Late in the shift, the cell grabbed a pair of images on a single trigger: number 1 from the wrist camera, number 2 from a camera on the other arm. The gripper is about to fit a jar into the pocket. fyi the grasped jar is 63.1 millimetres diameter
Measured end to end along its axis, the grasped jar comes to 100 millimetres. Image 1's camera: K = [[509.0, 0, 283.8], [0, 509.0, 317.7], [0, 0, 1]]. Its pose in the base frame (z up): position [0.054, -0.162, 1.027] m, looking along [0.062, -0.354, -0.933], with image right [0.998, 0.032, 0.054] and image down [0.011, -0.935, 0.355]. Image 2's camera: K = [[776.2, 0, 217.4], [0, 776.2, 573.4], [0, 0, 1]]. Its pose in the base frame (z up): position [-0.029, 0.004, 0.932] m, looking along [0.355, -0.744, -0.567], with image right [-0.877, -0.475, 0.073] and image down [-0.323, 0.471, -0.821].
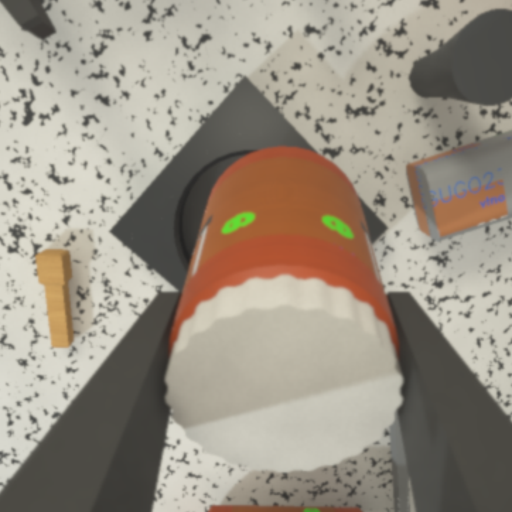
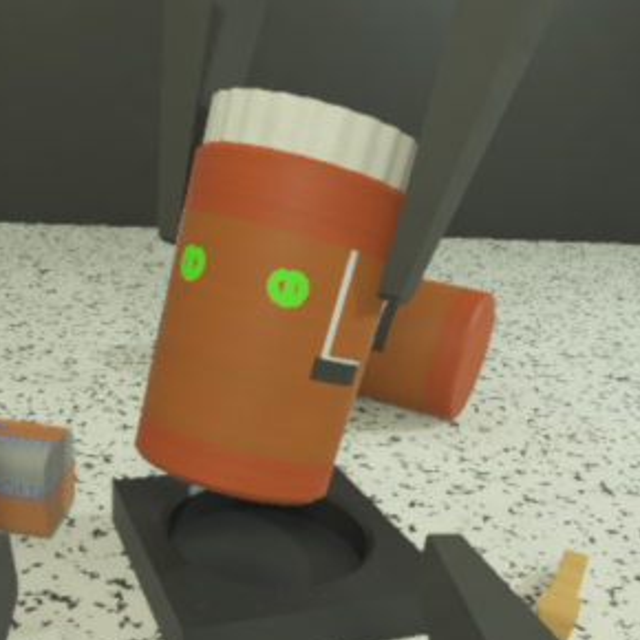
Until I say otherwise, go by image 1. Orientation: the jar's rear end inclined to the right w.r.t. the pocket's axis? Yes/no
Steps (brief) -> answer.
Leading end at (284, 221)
50 mm back along its center line: (284, 290)
If it were straight, that would be at (292, 249)
The difference has a component of 7.9 px to the left
At about 3.07 px/mm, that's 7.9 / 3.07 = 2.6 mm
Its rear end leans asin(2.6 / 50) = 3° that way, so its leading end points to the right
So: no

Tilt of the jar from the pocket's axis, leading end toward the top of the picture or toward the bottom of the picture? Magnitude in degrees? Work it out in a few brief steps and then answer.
Leading end at (284, 221)
50 mm back along its center line: (284, 290)
If it were straight, that would be at (292, 249)
The difference has a component of 42.2 px toward the bottom of the picture
At about 2.98 px/mm, that's 42.2 / 2.98 = 14.2 mm
Its rear end leans asin(14.2 / 50) = 16° that way, so its leading end points toward the top of the picture
So: 16 degrees up

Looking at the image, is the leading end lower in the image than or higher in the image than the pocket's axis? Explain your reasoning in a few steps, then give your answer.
Leading end at (284, 221), pocket at (254, 233)
Gap along the axis ≈ 20.8 mm
Pushed straight in, it lands at (281, 213)
Its miss has a component of 20.1 px toward the top of the picture
Scale that way ≈ 2.22 px/mm
Offset = 20.1 / 2.22 = 9.1 mm
So: higher

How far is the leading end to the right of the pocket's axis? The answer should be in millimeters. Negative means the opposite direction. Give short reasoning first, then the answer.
Leading end at (284, 221), pocket at (254, 233)
Gap along the axis ≈ 20.8 mm
Pushed straight in, it lands at (281, 213)
Its miss has a component of 27.4 px to the right
Scale that way ≈ 2.22 px/mm
Offset = 27.4 / 2.22 = 12.3 mm
So: 12.3
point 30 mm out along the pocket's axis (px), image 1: (254, 248)
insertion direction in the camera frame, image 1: [-0.05, -0.36, 0.93]
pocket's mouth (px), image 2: (268, 525)
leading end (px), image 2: (229, 471)
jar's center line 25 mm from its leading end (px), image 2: (248, 394)
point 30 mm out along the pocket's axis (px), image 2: (278, 444)
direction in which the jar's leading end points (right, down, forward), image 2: [-0.24, 0.91, 0.35]
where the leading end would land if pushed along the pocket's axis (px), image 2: (223, 526)
